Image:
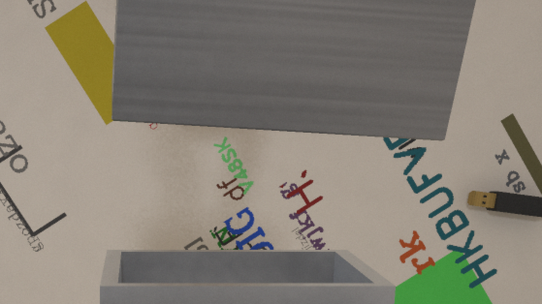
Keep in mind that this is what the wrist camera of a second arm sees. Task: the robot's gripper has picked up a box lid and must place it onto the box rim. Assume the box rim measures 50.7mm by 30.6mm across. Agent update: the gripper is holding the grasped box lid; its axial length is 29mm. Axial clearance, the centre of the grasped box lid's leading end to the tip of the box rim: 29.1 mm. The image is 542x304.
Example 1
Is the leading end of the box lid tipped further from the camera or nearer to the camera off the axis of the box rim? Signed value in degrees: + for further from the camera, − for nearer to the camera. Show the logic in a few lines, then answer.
If it were straight, the box lid would be seen about 89° from end-on
It's seen about 80° from end-on
Its rear end leans 89 - 80 = 9° nearer to the camera, so its leading end points further from the camera
Answer: 9
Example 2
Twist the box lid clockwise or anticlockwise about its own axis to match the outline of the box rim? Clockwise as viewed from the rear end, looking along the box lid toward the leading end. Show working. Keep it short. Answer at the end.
Across its leading end, its midline runs from (111, 101) to (406, 120)
Matched to the box rim, that would run from (111, 100) to (408, 121)
So it's rolled about 2° anticlockwise
Answer: Clockwise
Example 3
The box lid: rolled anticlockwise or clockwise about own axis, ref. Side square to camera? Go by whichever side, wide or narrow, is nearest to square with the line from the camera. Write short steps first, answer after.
Across its leading end, its midline runs from (111, 101) to (406, 120)
Square to the camera, that would run from (114, 96) to (414, 126)
So it's rolled about 12° anticlockwise
Answer: Anticlockwise
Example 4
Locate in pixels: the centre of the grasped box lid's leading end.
(260, 110)
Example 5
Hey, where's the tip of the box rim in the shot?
(236, 266)
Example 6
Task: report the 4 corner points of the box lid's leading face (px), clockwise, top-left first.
(111, 86), (376, 103), (444, 141), (111, 121)
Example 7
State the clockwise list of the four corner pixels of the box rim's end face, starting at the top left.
(107, 249), (347, 249), (395, 286), (99, 286)
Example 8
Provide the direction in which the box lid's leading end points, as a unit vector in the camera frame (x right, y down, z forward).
[-0.07, 0.92, 0.38]
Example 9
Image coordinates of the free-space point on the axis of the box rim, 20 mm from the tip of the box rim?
(239, 161)
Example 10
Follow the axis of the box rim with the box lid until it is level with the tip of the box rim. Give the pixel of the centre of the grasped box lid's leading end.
(255, 266)
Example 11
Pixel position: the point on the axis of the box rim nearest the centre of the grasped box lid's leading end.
(240, 110)
